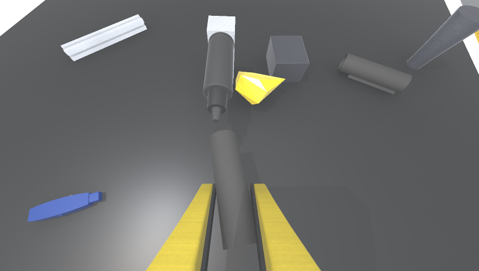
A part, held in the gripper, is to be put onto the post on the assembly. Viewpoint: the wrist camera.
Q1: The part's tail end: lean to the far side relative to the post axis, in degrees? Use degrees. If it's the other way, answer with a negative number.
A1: -9
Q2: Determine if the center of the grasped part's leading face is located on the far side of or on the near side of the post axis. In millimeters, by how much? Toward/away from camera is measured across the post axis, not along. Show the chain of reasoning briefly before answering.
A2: Leading end at [223, 137], post at [215, 120]
Gap along the axis ≈ 6.2 mm
Pushed straight on, it lands at [223, 127]
Its miss has a component of 5.8 px to the far side
Scale that way ≈ 0.87 px/mm
Offset = 5.8 / 0.87 = 6.7 mm
Answer: 6.7 mm to the far side
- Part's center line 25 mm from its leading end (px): [230, 182]
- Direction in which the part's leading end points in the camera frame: [-0.18, -0.83, 0.53]
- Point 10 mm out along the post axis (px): [214, 138]
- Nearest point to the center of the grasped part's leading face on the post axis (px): [215, 131]
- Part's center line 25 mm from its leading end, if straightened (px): [220, 184]
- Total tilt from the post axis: 14°
